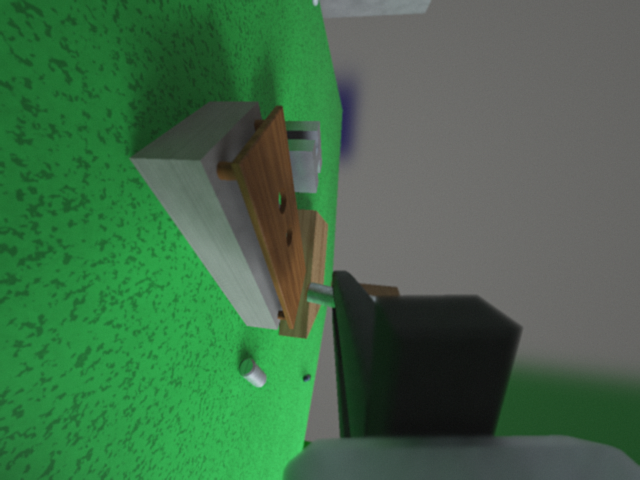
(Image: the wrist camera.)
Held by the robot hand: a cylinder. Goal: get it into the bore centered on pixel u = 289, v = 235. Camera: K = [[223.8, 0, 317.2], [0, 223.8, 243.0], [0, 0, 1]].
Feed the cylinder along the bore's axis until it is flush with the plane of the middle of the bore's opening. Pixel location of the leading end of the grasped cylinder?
(288, 289)
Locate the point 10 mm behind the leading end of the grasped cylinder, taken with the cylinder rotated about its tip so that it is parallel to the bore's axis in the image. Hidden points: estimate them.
(328, 293)
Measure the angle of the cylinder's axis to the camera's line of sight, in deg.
75.2°
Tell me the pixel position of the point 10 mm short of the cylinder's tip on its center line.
(327, 295)
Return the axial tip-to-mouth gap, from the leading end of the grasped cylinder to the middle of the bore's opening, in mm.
10.1 mm
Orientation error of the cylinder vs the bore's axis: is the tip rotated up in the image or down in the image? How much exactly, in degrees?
Up, 6.2°
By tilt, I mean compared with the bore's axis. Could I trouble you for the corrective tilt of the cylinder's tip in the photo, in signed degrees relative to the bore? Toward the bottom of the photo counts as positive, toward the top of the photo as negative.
+6.2°
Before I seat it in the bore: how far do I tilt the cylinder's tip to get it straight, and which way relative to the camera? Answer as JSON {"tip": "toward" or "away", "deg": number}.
{"tip": "toward", "deg": 7.1}
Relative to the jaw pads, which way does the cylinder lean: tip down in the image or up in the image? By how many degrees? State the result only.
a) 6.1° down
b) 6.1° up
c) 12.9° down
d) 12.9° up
b
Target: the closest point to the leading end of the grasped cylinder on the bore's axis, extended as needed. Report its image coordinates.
(310, 237)
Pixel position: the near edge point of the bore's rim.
(286, 234)
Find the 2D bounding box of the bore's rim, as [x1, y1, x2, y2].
[286, 224, 292, 246]
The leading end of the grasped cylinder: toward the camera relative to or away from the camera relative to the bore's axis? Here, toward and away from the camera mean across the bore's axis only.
Away
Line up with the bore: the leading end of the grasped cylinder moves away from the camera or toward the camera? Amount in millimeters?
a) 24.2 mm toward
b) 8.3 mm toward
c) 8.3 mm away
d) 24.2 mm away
b
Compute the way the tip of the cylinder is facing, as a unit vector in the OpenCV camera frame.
[-0.95, -0.17, 0.26]
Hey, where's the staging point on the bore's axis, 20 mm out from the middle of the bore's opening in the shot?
(331, 238)
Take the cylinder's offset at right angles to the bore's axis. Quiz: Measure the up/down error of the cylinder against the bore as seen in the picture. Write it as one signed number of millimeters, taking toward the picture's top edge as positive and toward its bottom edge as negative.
-25.9 mm
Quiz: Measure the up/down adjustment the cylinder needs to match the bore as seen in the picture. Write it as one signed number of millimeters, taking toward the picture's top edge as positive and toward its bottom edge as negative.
+25.9 mm
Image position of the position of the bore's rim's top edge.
(290, 224)
